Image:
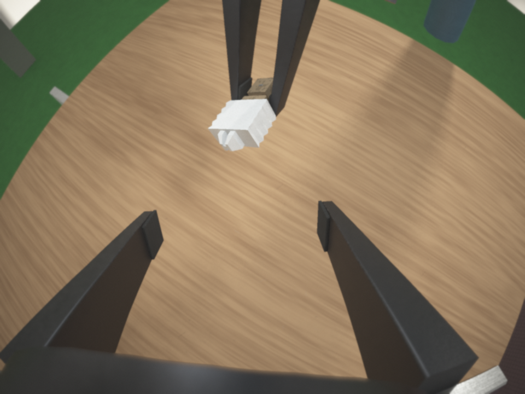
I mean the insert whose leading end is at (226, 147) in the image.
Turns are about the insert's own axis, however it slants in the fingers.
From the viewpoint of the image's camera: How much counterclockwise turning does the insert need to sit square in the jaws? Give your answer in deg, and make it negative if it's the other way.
-25.0
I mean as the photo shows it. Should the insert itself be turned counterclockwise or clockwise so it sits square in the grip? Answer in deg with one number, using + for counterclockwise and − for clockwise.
-25.0
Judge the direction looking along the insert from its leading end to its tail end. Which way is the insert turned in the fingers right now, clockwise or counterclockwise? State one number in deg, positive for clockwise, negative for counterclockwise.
-25.0
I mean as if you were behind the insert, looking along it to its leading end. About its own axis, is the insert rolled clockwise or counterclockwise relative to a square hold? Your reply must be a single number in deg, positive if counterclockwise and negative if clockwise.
-25.0
